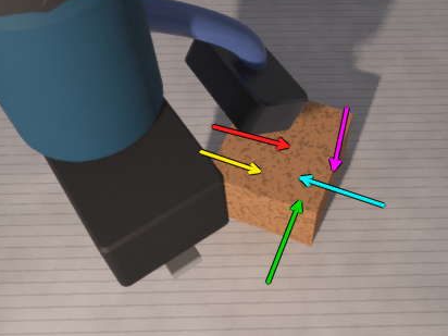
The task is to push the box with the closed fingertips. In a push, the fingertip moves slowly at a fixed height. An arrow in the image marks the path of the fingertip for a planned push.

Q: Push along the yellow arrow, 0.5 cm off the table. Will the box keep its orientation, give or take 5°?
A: Yes.

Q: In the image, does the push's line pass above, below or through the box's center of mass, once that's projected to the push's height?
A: Through it

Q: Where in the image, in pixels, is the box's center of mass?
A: (281, 163)

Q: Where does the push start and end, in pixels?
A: From (201, 151) to (259, 171)
